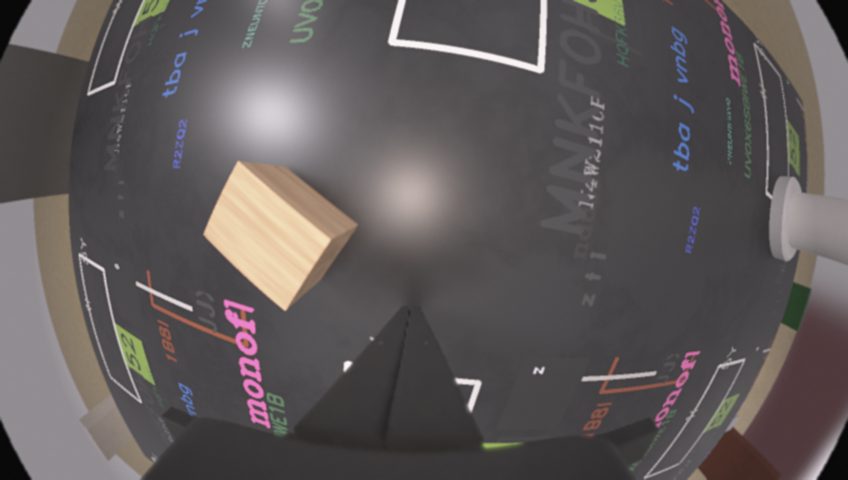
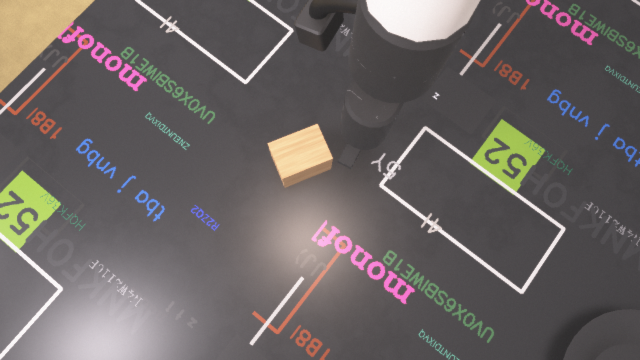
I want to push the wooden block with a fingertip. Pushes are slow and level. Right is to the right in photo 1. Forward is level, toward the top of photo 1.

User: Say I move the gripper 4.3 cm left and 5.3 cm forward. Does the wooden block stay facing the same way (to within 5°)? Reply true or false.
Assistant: false

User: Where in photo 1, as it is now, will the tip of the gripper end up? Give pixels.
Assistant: (318, 207)
